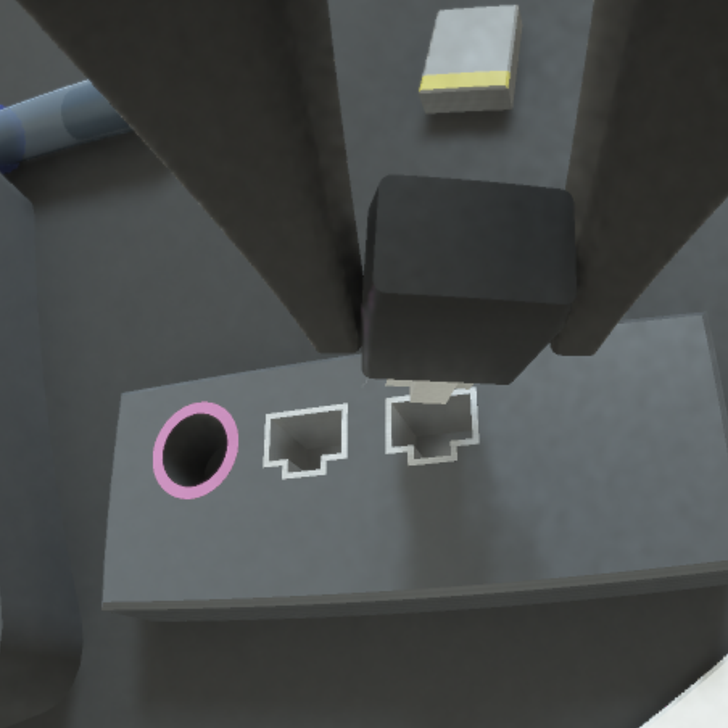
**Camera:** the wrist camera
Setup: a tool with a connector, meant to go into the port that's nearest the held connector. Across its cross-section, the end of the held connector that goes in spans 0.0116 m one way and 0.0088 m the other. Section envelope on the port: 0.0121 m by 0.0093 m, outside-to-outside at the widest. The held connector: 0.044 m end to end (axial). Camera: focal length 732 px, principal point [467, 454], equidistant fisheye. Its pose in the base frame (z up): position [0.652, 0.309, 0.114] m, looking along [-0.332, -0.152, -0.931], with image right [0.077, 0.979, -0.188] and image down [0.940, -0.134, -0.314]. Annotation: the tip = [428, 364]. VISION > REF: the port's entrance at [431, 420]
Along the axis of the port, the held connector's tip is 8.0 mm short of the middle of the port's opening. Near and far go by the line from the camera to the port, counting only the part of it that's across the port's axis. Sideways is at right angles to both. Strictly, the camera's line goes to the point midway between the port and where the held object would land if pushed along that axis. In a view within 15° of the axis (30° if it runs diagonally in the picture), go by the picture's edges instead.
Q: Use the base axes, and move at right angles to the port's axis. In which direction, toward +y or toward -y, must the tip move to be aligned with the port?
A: -y

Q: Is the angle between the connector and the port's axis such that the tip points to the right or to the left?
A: left

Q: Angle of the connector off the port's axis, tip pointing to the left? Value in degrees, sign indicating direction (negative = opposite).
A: 10

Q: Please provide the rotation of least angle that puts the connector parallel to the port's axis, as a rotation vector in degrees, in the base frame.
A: [18, -13, 0]

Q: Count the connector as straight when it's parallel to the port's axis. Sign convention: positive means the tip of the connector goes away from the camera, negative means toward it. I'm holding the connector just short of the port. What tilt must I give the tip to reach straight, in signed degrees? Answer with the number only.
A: -20

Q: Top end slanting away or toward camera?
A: toward

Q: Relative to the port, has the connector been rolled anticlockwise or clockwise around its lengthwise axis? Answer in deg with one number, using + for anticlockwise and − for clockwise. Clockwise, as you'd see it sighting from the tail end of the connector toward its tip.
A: -4

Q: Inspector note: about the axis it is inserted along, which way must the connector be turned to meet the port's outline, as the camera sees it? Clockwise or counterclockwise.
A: counterclockwise

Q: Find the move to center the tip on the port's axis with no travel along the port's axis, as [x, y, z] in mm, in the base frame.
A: [5.0, -1.9, 0.0]

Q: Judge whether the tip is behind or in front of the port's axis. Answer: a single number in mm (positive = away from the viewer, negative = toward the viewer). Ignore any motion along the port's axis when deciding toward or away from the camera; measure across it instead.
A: 3.8

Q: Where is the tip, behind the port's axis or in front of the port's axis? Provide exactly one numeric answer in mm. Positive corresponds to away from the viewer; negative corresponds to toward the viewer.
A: 3.8

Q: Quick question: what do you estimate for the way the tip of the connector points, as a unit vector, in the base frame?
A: [-0.23, -0.30, -0.93]

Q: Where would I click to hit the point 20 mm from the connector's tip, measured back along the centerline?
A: [444, 322]

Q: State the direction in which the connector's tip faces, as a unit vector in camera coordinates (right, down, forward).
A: [-0.14, 0.12, 0.98]

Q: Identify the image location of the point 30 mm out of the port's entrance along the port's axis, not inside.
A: [368, 324]

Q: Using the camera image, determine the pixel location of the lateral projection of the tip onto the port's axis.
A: [417, 399]

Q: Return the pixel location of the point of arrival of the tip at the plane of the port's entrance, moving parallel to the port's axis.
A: [441, 387]
